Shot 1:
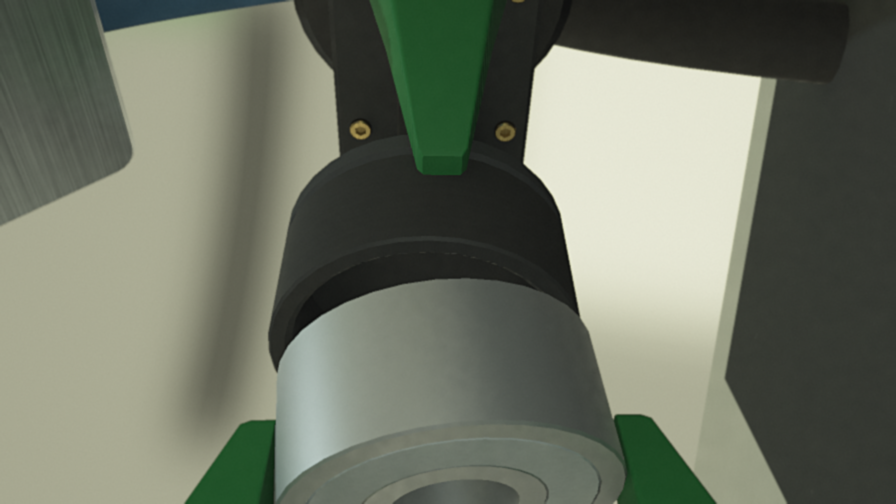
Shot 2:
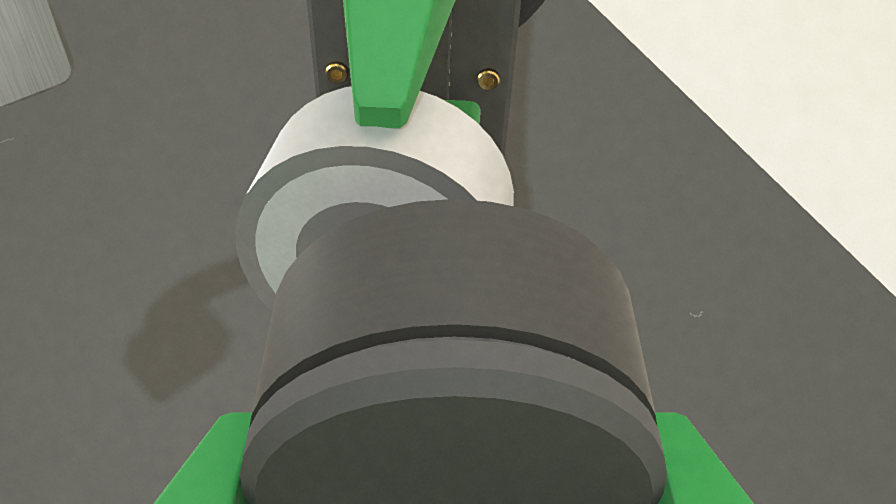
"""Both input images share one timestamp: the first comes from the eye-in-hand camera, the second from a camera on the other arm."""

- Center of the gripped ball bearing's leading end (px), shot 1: (437, 375)
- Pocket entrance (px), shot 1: (426, 354)
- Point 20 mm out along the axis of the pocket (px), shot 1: (426, 480)
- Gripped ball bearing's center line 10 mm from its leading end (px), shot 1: (446, 452)
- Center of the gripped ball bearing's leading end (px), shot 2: (369, 263)
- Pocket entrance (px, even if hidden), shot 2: (452, 330)
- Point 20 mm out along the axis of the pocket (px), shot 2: (451, 221)
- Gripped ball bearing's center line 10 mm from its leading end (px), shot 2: (383, 219)
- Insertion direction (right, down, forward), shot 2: [0.00, 0.71, -0.71]
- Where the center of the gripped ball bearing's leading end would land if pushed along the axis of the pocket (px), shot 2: (362, 335)
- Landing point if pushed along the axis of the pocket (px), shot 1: (436, 299)
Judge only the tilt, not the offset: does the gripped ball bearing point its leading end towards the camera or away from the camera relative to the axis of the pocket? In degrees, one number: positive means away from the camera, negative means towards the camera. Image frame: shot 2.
-5
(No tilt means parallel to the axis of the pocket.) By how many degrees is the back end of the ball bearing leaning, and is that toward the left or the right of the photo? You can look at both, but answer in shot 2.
7°, toward the right.
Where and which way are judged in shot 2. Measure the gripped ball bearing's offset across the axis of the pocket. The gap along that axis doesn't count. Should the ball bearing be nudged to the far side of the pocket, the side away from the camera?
No
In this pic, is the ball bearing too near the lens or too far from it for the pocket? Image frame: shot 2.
Too far
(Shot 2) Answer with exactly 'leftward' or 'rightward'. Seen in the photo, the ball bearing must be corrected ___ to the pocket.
rightward
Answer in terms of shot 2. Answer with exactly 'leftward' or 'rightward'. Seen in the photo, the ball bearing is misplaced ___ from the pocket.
leftward
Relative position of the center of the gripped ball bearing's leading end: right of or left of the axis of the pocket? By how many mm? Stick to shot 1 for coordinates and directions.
1 mm right
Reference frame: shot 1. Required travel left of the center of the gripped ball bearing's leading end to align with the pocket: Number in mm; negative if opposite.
1
